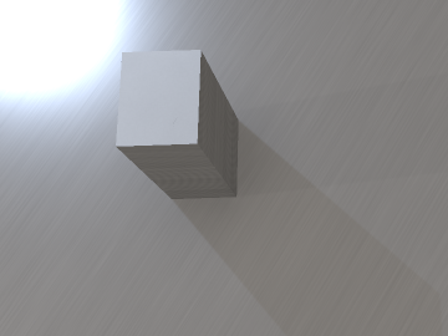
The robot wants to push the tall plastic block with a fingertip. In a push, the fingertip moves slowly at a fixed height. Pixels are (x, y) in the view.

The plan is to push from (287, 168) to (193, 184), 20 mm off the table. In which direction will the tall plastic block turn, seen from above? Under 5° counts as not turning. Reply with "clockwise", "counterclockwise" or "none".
clockwise

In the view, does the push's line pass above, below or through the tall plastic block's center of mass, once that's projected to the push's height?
Below it

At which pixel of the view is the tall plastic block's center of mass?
(184, 131)

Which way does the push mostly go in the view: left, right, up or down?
left
